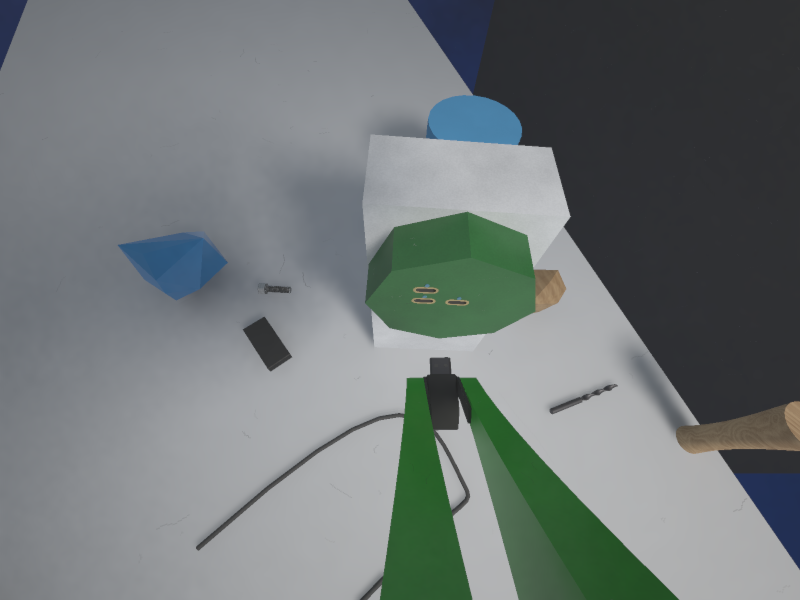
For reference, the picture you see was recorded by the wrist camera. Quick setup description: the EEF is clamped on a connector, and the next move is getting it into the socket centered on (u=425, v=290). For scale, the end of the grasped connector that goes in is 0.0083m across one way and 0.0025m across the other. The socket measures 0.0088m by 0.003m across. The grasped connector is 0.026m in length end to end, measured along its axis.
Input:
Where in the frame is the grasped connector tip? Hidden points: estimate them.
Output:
(439, 358)
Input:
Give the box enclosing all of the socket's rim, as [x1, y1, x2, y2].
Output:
[415, 288, 435, 292]
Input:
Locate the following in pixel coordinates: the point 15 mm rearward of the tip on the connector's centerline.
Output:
(442, 397)
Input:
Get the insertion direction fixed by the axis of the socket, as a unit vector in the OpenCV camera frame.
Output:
[0.02, -0.88, 0.47]
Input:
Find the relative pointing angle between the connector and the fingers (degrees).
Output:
50.6
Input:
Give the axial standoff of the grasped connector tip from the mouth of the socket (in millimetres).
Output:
30.2
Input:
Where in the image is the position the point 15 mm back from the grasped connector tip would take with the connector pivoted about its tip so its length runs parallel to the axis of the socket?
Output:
(440, 396)
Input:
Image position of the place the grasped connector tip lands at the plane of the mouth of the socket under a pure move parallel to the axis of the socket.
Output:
(438, 291)
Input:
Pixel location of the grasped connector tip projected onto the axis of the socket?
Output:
(426, 357)
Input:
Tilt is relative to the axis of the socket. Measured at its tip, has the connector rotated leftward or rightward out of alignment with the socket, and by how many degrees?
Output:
Leftward, 2.1°
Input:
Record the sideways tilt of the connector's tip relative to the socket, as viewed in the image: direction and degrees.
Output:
Left, 2.1°
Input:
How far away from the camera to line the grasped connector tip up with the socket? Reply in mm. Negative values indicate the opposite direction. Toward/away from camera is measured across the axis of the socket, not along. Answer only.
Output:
-1.1
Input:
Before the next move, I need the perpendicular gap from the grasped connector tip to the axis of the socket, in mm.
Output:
5.6
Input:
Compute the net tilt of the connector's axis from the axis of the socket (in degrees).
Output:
2.4
